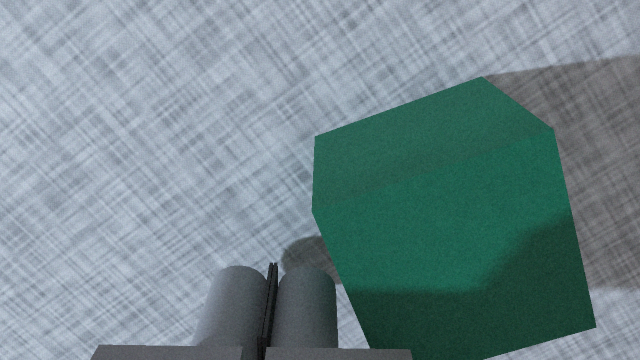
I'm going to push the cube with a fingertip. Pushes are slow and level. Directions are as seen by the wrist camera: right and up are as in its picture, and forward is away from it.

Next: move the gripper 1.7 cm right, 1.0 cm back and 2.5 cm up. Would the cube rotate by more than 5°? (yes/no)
yes
